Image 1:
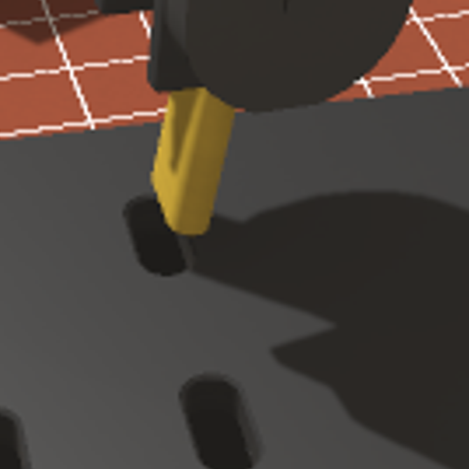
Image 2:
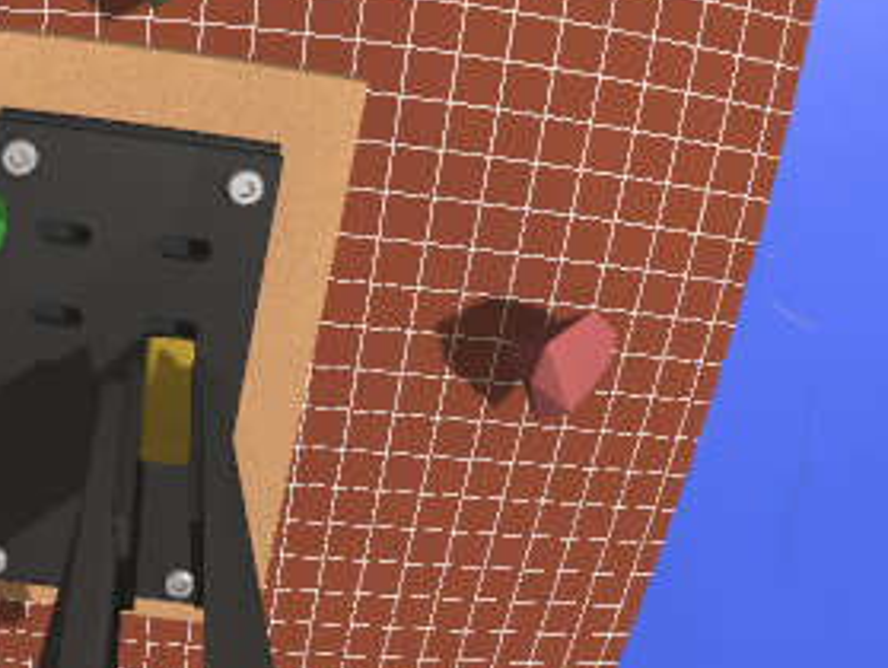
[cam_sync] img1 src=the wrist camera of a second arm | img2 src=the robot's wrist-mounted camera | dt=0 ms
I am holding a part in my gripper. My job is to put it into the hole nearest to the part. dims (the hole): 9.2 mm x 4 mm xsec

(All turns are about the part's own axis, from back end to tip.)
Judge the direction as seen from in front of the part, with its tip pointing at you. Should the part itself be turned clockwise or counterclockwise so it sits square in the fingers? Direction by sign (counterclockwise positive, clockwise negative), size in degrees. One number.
-9
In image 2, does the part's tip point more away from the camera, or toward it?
away
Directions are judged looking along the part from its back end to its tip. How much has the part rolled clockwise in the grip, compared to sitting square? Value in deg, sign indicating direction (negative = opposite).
9
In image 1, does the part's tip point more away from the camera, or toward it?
away
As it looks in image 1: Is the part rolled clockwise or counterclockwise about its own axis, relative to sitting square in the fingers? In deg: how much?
clockwise, 9°
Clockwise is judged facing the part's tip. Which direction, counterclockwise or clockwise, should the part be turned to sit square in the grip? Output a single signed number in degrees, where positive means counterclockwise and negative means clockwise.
-9
